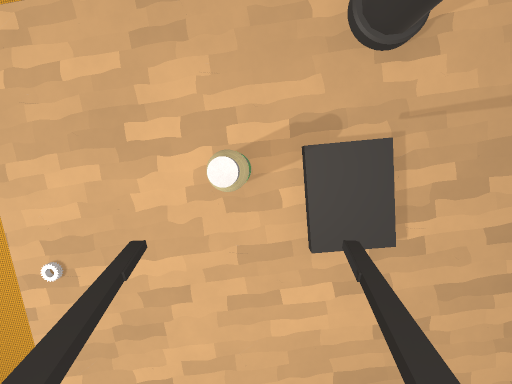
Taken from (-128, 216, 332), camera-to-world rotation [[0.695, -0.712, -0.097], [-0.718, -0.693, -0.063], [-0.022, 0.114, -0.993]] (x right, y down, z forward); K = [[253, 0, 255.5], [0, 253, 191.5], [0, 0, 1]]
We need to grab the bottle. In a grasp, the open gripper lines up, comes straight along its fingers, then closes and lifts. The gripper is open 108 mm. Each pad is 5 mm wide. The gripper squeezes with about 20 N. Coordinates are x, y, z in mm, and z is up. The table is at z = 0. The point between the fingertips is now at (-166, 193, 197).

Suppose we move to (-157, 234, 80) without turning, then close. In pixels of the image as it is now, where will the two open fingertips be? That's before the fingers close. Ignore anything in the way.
(174, 172) and (282, 171)

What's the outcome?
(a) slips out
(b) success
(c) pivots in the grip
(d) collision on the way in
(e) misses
b
